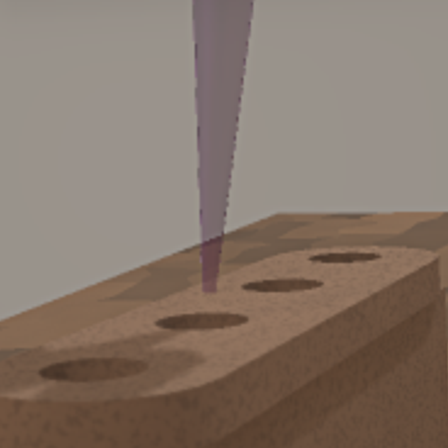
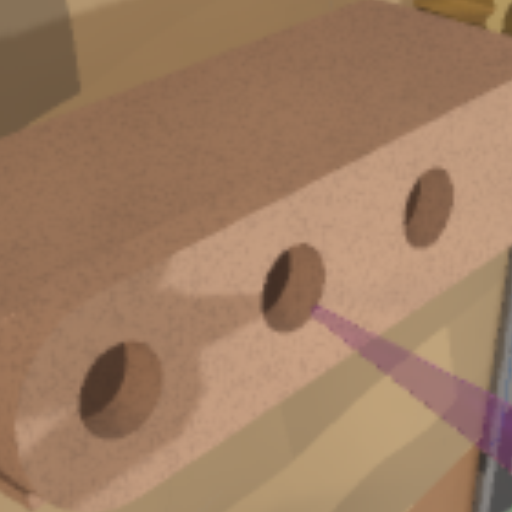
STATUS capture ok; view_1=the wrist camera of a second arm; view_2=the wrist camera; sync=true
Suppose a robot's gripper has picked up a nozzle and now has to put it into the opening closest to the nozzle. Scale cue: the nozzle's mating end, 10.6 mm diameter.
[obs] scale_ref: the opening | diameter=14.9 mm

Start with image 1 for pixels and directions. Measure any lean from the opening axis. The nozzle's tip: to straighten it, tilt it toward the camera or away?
Toward, by 6°.

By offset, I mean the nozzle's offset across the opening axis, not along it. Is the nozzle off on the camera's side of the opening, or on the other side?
the camera's side

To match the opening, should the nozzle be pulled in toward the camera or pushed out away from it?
Pushed out

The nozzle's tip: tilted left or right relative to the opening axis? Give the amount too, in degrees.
left, 5°

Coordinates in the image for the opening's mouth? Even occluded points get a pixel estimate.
(201, 321)

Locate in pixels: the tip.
(209, 291)

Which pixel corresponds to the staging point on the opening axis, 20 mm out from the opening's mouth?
(195, 194)

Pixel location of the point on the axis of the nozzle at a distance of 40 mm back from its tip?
(221, 34)

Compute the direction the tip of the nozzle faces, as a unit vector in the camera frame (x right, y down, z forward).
[-0.04, 0.99, 0.17]

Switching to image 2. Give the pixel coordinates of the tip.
(314, 310)

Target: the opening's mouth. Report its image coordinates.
(294, 289)

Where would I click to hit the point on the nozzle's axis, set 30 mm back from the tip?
(456, 401)

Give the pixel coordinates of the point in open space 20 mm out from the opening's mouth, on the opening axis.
(390, 330)

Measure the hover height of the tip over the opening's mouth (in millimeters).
4.8 mm

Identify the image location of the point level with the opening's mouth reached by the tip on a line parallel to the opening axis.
(292, 300)

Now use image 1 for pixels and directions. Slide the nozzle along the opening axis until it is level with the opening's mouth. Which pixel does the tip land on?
(210, 322)
